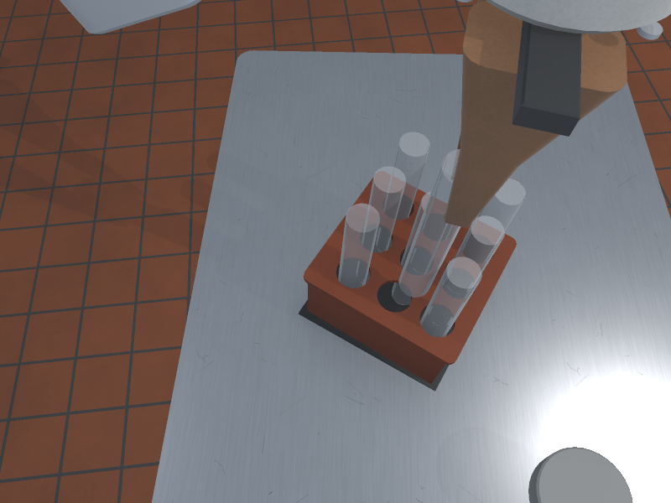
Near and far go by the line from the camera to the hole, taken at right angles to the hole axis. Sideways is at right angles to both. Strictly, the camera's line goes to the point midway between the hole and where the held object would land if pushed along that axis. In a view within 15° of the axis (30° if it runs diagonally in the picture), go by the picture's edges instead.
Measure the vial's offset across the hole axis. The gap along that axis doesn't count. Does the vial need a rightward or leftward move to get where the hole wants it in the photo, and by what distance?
Leftward, 7.2 mm
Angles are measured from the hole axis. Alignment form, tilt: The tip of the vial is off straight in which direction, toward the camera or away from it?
The tip is off straight by 3° away from the camera.
